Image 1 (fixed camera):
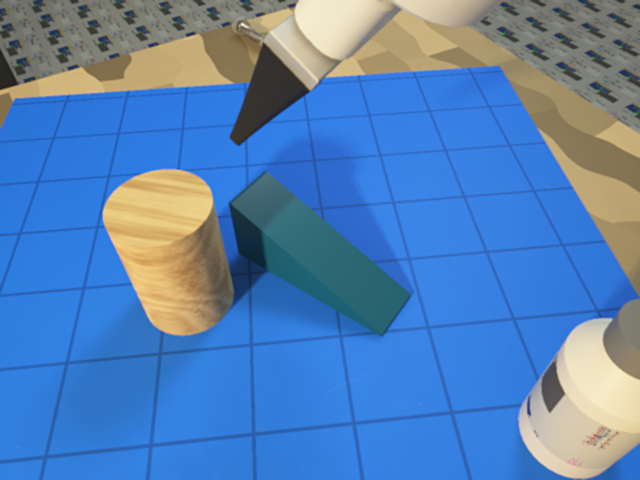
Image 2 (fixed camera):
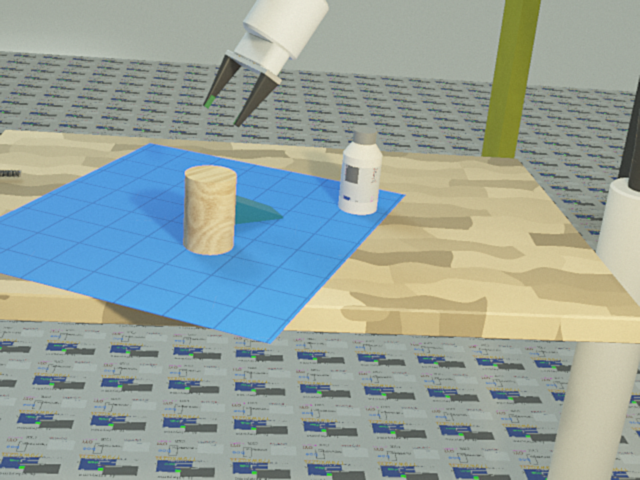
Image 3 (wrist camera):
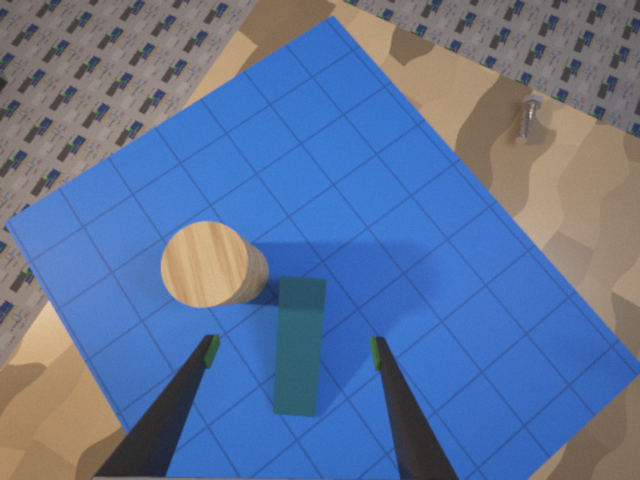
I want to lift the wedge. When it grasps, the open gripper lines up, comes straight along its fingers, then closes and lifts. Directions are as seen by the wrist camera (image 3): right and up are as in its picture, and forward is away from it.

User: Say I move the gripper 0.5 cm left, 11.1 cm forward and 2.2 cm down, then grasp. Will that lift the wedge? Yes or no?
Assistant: Yes

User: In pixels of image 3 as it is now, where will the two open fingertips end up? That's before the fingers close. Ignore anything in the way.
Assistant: [257, 320] and [341, 322]

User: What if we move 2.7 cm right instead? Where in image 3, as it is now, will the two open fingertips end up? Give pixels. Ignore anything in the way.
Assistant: [277, 338] and [427, 340]

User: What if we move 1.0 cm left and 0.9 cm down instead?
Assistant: [198, 358] and [349, 360]

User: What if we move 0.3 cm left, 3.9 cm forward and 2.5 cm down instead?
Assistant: [236, 359] and [354, 360]
